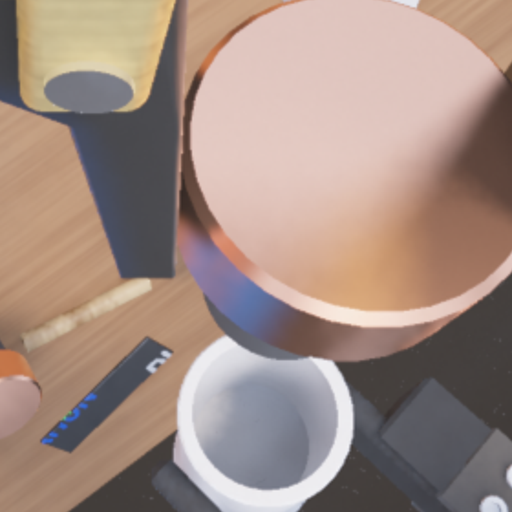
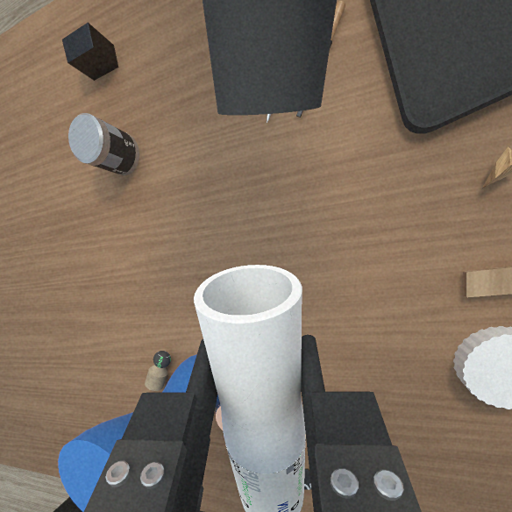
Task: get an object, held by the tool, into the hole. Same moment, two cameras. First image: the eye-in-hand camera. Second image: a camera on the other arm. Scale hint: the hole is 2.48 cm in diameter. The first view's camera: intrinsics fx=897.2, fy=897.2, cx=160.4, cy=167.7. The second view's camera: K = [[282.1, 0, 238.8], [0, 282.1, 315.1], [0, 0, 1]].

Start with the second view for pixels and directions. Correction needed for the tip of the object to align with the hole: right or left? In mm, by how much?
Left, 8.8 mm
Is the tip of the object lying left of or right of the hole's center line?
Right
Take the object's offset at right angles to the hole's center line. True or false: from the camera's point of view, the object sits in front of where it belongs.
False
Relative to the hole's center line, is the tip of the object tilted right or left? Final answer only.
Left
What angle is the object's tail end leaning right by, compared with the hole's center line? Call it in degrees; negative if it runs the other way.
+4
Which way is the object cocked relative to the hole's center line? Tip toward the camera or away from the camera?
Away
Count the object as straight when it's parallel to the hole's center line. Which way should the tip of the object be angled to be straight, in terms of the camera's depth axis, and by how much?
Toward the camera, 4°
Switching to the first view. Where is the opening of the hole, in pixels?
x=264, y=413
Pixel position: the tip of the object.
x=281, y=279
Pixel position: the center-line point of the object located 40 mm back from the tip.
x=357, y=154
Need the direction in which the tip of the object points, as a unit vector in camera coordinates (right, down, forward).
[-0.06, 0.41, 0.91]
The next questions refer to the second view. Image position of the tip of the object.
x=268, y=109
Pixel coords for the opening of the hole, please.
x=246, y=288
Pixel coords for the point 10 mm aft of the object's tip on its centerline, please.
x=268, y=45
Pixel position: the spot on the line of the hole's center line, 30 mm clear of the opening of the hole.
x=232, y=168
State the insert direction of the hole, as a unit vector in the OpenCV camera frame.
[0.12, 0.80, 0.58]
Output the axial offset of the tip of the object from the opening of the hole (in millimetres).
39.3 mm
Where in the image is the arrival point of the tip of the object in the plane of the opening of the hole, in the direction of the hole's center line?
x=276, y=272
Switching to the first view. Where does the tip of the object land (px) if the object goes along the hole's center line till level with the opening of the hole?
x=261, y=344
